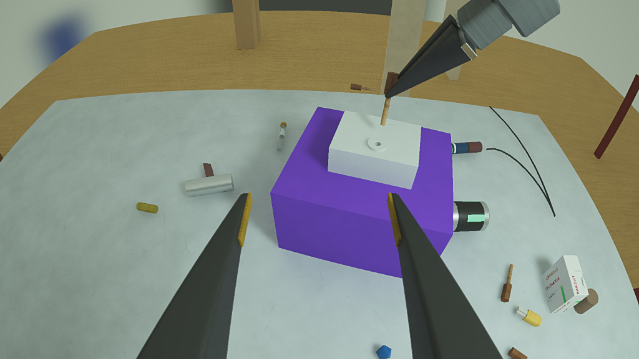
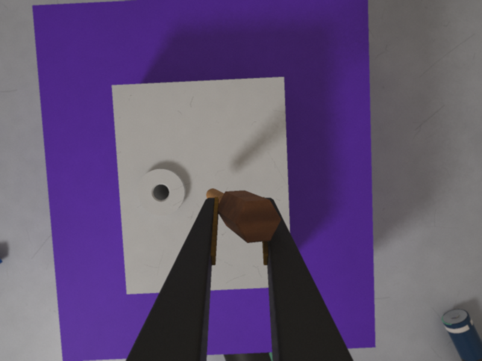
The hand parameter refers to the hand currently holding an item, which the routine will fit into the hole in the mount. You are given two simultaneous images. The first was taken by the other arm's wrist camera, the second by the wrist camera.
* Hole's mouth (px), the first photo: x=377, y=143
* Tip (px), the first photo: x=382, y=124
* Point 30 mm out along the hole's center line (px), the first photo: x=381, y=120
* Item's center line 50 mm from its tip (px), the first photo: x=391, y=81
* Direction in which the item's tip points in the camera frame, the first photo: [-0.13, 0.85, 0.51]
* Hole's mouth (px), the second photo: x=160, y=192
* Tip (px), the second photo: x=212, y=194
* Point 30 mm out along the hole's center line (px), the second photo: x=144, y=200
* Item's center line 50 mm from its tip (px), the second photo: x=248, y=215
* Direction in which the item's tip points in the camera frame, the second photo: [-0.28, -0.09, 0.96]
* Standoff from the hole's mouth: 8.8 mm
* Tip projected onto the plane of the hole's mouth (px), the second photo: x=213, y=192
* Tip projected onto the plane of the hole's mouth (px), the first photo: x=381, y=131
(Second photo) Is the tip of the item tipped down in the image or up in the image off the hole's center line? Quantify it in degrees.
Up, 1.0 degrees
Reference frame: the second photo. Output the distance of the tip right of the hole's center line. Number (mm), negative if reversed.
23.5
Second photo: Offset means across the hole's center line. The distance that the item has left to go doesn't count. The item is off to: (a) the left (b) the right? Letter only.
b
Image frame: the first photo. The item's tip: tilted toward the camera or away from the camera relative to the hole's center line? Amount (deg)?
Toward, 16.1 degrees
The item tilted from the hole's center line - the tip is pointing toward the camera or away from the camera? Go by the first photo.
Toward
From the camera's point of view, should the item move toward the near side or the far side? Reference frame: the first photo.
Toward the near side.
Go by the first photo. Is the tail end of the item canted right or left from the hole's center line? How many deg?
Right, 2.4 degrees
